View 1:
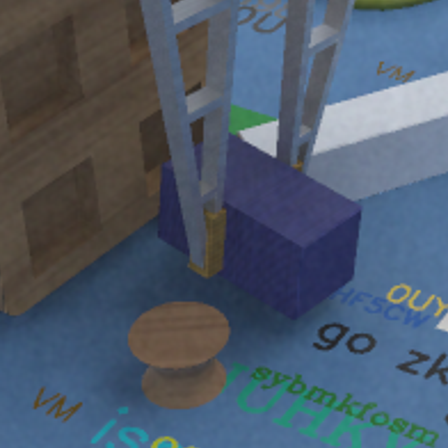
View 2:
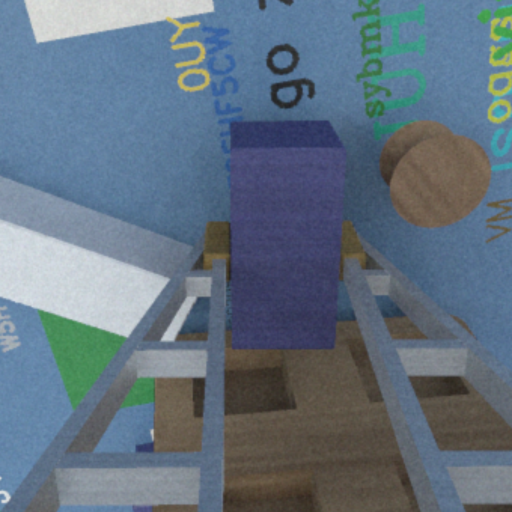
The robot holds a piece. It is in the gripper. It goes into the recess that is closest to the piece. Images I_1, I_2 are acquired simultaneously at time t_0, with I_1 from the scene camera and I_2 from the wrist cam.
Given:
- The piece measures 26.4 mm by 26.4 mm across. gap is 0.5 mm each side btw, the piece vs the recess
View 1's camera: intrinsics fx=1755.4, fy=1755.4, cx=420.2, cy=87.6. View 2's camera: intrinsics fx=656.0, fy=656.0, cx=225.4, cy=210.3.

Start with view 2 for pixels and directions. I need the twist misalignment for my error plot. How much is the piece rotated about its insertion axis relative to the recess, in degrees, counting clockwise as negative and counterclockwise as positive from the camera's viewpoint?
-5°
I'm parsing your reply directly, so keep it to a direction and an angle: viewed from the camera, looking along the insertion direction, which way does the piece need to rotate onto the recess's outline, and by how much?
counterclockwise 5°
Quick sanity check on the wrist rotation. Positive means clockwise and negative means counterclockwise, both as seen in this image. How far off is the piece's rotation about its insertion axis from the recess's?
5°
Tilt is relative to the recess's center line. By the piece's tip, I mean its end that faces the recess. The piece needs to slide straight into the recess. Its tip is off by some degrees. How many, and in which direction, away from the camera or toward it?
6 degrees, toward the camera.
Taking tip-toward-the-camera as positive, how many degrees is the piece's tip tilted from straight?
6 degrees
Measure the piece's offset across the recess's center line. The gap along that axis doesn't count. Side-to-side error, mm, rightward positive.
11.1 mm
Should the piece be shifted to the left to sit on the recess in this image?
Yes
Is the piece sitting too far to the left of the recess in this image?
No
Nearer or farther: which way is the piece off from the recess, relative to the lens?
Farther
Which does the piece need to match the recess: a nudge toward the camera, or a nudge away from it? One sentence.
It needs a nudge toward the camera.
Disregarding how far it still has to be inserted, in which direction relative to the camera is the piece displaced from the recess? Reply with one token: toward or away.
away
